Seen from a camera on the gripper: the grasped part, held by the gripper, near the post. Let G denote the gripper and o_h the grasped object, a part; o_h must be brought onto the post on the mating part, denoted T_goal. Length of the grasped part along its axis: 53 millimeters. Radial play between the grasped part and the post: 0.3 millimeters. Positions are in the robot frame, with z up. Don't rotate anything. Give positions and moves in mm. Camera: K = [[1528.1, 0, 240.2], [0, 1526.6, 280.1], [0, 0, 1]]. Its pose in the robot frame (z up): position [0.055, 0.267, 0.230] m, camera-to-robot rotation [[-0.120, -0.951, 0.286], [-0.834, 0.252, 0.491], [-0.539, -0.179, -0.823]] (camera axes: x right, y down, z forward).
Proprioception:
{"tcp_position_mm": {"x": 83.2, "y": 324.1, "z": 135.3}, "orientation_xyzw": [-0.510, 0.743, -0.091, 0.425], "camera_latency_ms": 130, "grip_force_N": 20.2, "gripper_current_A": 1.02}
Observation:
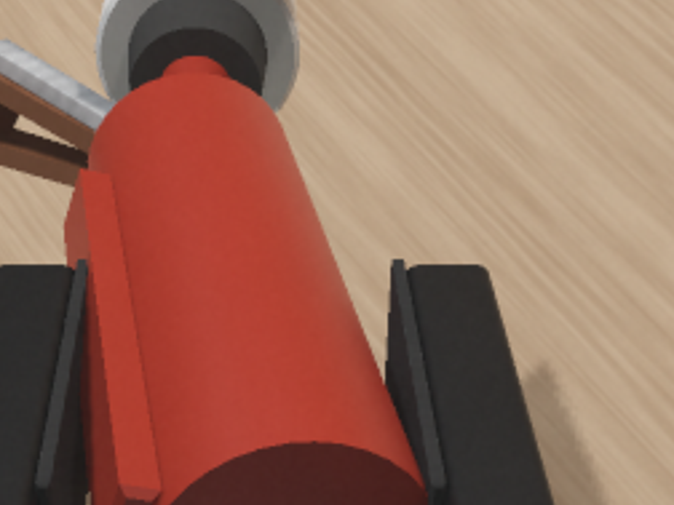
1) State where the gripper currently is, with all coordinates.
{"x": 83.2, "y": 324.1, "z": 135.3}
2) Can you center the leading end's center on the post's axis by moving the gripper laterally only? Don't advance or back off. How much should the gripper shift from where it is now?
{"x": -1.9, "y": 1.4, "z": -1.6}
